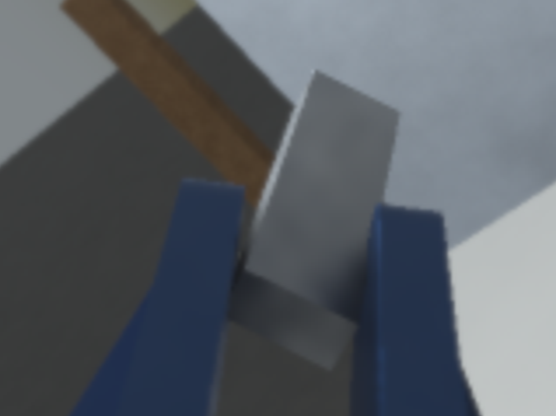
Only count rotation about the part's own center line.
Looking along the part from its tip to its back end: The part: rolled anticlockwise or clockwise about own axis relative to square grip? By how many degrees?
19° anticlockwise
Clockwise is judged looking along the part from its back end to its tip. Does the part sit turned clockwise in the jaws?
Yes
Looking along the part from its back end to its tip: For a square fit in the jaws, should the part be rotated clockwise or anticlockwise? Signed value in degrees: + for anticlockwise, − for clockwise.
19
